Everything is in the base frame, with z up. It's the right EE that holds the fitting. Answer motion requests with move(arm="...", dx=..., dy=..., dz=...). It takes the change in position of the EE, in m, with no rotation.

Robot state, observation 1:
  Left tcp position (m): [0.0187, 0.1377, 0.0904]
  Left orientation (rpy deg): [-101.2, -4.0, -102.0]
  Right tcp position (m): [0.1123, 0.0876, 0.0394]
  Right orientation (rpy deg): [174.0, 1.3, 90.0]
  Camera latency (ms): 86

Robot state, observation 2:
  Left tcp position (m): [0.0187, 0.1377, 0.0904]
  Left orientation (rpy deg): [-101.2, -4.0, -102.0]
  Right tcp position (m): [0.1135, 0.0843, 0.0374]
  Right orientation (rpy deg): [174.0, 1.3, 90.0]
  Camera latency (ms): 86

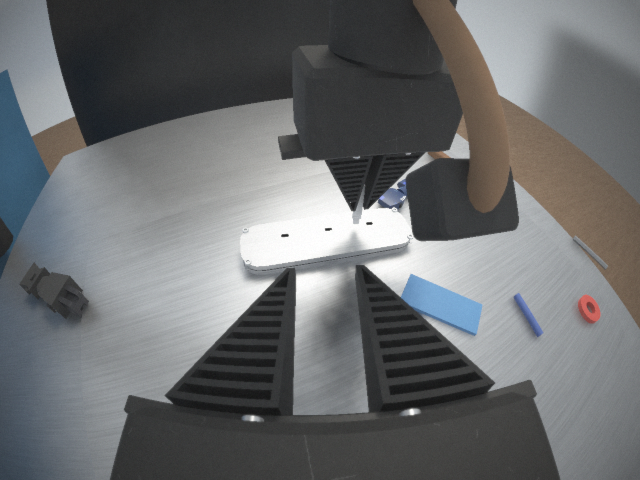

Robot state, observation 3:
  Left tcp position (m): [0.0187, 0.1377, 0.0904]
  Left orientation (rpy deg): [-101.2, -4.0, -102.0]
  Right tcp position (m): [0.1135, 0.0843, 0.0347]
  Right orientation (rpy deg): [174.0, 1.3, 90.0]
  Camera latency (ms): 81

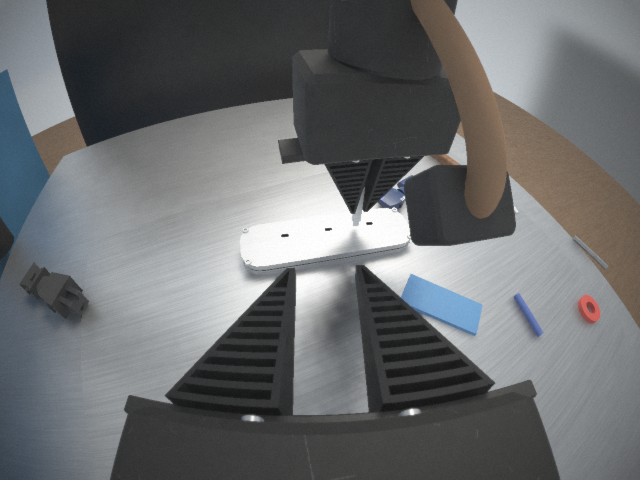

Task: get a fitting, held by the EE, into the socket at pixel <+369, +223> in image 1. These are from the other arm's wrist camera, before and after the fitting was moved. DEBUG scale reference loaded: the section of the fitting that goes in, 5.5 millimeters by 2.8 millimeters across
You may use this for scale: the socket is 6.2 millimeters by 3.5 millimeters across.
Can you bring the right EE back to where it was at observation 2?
move(arm="right", dx=0.0000, dy=0.0000, dz=0.0027)

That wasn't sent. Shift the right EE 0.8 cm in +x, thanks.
move(arm="right", dx=0.0080, dy=0.0000, dz=0.0000)
